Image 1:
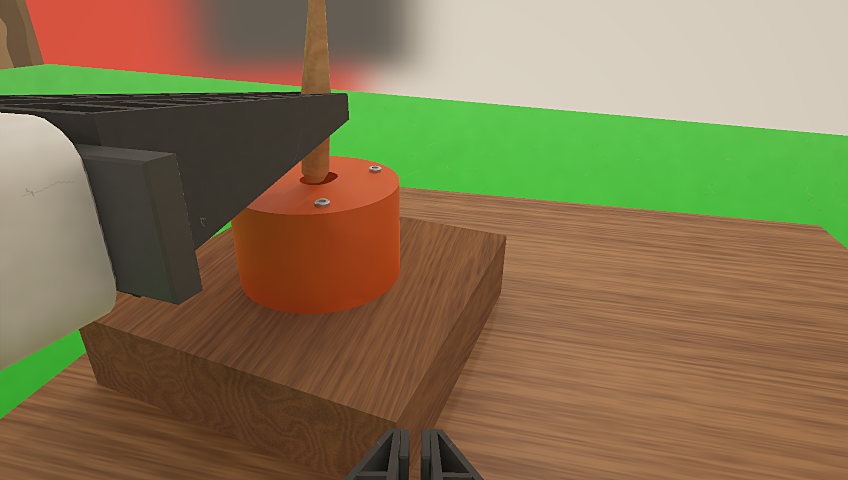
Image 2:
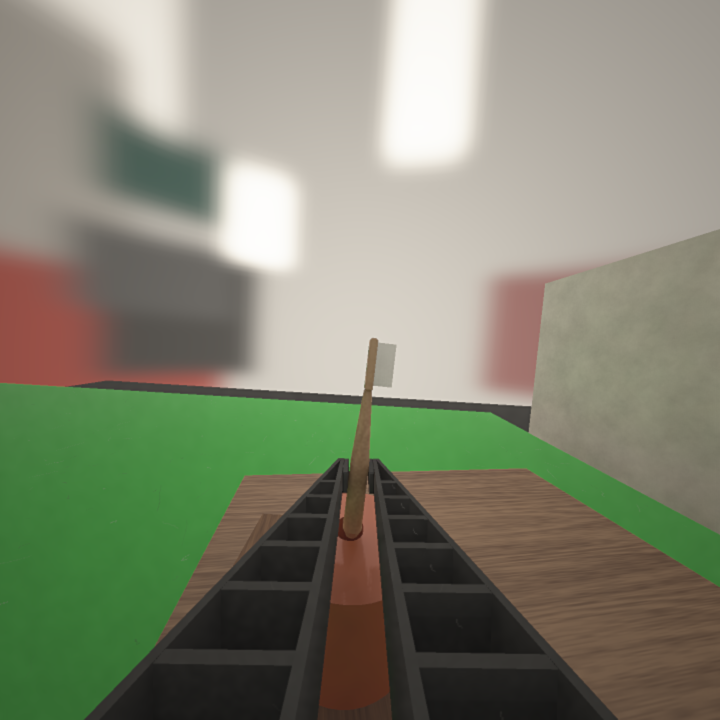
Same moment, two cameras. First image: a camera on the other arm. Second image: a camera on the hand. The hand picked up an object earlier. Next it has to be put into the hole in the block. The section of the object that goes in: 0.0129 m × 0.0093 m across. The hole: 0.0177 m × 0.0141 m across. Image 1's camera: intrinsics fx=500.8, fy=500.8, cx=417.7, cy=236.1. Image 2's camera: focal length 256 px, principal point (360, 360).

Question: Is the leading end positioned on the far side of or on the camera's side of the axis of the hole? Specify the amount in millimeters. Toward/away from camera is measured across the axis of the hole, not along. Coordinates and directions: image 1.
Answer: 4.1 mm to the camera's side
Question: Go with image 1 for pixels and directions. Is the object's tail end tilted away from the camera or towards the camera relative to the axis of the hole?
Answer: Away
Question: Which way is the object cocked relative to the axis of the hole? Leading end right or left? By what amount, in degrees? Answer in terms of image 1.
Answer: 5° left
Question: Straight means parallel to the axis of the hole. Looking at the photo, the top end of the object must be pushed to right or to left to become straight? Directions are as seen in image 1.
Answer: left
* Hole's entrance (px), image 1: (318, 178)
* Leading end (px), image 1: (315, 180)
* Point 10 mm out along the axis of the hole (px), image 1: (317, 155)
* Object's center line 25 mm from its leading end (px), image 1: (315, 119)
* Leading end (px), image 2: (351, 532)
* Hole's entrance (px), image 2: (349, 527)
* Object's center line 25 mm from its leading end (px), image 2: (357, 483)
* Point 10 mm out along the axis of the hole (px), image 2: (350, 509)
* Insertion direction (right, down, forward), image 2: [-0.06, 1.00, 0.07]
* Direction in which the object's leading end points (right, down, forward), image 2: [-0.11, 0.99, 0.00]
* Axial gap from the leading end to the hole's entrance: 0.5 mm
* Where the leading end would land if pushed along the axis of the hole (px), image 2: (351, 533)
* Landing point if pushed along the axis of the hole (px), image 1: (315, 181)
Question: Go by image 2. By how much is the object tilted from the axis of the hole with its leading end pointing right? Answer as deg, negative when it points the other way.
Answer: -3
